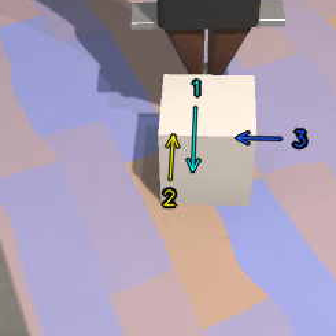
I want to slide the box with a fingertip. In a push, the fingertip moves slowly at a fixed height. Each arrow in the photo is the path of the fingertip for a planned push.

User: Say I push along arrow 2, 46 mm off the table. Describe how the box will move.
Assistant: It slides, and turns clockwise by about 25° (seen from above).
